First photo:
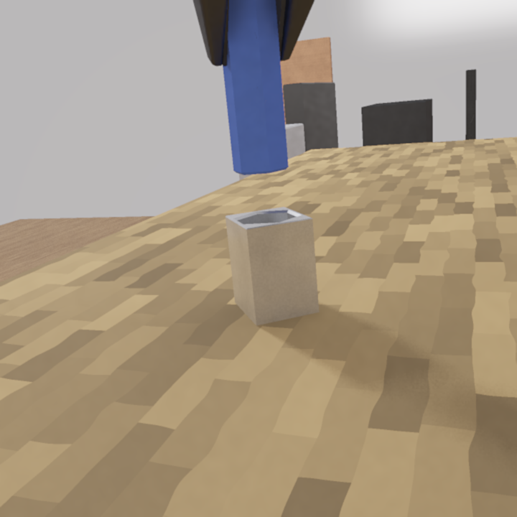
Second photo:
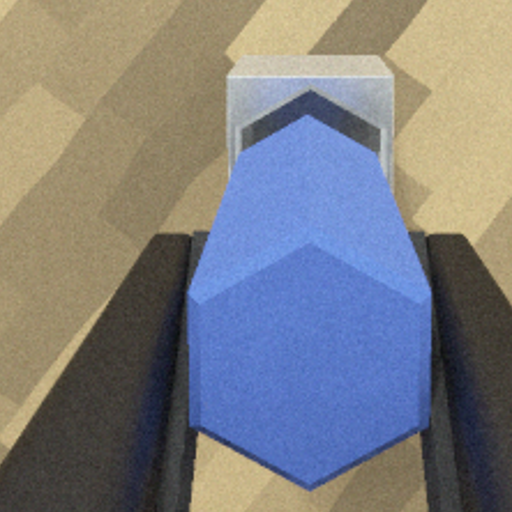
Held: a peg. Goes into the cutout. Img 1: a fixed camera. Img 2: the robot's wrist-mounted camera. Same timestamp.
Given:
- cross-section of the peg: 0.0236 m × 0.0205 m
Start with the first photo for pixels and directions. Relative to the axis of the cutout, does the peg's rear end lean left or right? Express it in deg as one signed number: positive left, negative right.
0
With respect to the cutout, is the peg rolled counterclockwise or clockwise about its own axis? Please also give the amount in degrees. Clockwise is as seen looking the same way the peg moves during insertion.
0°
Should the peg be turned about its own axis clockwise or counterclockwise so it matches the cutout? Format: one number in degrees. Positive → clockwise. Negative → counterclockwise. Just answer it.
0
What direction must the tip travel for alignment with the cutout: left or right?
right
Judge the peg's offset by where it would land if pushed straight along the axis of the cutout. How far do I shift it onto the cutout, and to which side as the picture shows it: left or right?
0.8 mm to the right
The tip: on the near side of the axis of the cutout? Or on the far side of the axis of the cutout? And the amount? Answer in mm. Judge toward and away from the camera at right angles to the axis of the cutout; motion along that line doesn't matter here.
far side, 0.5 mm
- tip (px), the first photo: (260, 171)
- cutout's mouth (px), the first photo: (266, 216)
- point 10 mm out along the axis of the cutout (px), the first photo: (264, 193)
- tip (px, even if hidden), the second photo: (307, 190)
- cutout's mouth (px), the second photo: (310, 169)
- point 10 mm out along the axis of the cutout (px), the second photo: (310, 182)
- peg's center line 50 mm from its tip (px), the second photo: (308, 298)
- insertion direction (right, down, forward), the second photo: [0.00, -0.11, 0.99]
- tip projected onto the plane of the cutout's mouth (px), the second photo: (307, 165)
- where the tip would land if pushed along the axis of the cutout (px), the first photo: (265, 216)
